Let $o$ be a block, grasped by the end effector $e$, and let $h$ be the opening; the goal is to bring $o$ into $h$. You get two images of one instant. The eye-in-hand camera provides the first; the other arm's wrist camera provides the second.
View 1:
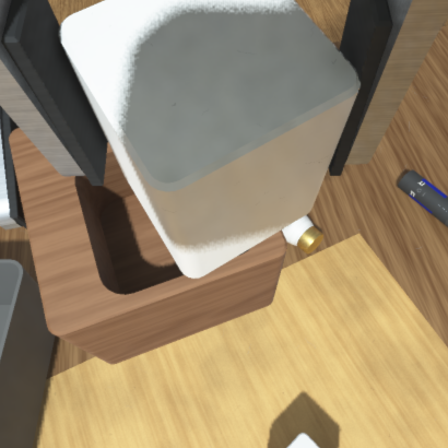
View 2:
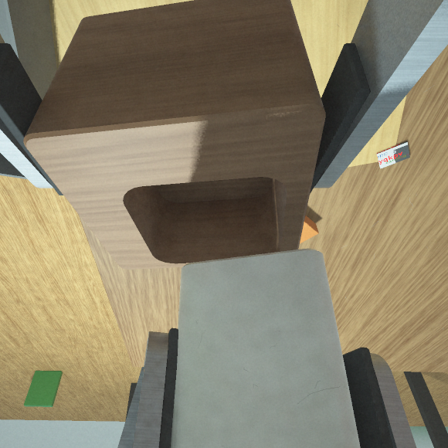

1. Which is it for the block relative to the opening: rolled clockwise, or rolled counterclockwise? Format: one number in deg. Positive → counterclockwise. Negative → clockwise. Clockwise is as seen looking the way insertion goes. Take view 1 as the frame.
11.1
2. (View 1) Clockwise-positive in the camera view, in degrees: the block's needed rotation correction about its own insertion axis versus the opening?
11.1°
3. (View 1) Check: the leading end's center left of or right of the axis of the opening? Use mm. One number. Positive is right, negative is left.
14.3
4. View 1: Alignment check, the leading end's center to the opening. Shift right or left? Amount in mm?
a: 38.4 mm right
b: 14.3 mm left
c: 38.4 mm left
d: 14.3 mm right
b
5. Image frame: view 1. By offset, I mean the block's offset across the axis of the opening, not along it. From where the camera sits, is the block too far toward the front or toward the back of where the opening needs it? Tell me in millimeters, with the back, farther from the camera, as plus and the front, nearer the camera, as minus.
-5.6 mm
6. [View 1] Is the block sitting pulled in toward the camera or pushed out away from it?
Pulled in toward the camera, 5.6 mm.
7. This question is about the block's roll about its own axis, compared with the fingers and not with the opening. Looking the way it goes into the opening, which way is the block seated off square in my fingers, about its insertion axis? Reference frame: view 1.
Counterclockwise
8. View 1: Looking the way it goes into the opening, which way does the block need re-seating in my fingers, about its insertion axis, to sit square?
Clockwise
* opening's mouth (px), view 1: (163, 203)
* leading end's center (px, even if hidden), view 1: (216, 187)
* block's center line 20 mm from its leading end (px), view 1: (213, 144)
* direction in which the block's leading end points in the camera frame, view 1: [-0.01, 0.38, 0.93]
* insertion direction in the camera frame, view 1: [-0.01, 0.42, 0.91]
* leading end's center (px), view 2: (258, 280)
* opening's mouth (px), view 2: (209, 228)
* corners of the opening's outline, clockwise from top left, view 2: (114, 188), (289, 174), (279, 258), (157, 264)
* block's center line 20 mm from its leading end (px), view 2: (264, 355)
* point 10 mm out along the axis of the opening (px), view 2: (209, 259)
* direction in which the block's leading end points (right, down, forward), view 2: [0.02, -0.85, 0.53]
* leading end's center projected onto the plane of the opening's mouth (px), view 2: (255, 239)
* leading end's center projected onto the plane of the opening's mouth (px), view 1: (218, 211)
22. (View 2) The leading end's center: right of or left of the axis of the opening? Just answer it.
right
